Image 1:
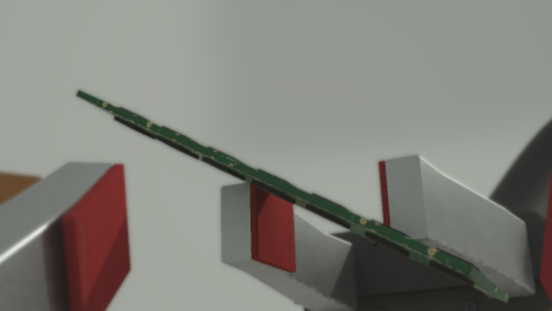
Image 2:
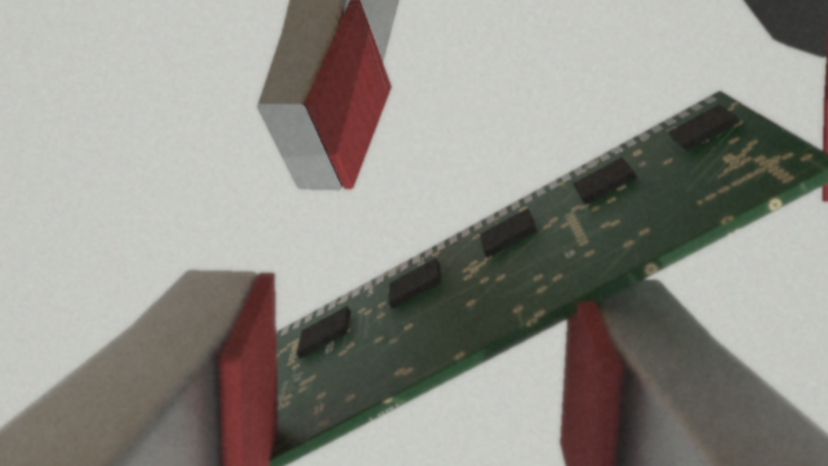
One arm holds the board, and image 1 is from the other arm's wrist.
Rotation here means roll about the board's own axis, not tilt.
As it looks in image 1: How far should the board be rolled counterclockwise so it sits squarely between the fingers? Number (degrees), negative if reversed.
+30.7

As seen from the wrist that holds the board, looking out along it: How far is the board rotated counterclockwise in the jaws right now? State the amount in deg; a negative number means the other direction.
+30.7
